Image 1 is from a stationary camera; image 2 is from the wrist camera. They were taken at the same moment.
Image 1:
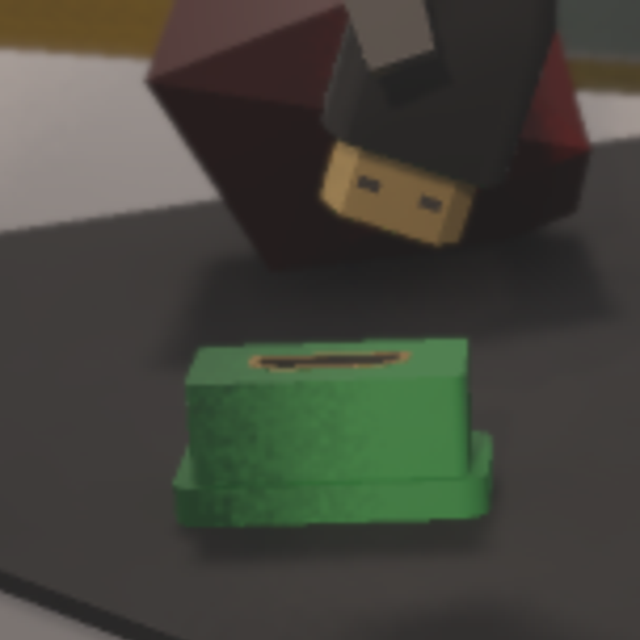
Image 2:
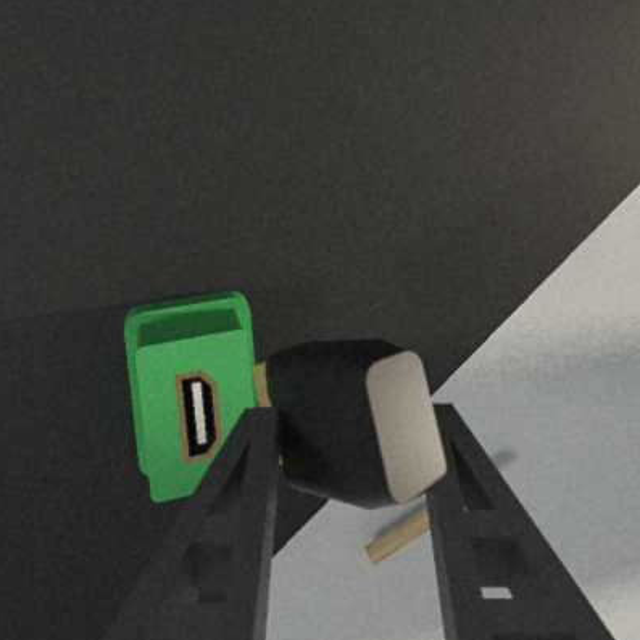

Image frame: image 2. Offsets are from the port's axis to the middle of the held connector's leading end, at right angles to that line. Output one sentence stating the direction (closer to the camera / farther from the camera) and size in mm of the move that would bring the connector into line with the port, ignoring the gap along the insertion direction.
Move it 6 mm farther from the camera.
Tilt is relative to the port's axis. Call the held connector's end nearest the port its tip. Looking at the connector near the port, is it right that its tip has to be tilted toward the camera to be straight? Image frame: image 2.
Yes
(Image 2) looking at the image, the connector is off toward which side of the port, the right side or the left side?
the right side
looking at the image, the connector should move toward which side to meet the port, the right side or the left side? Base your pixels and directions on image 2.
the left side
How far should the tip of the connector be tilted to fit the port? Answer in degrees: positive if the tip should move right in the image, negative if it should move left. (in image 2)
+24°
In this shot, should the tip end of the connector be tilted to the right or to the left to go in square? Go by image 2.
It should be tilted to the right.
